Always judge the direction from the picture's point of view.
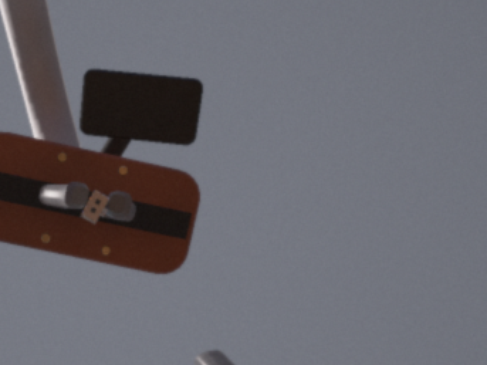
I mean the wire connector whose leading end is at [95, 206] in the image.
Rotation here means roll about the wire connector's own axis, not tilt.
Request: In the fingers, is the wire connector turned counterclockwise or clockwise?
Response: clockwise
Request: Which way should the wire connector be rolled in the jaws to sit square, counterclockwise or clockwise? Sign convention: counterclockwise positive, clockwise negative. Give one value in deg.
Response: 17.5
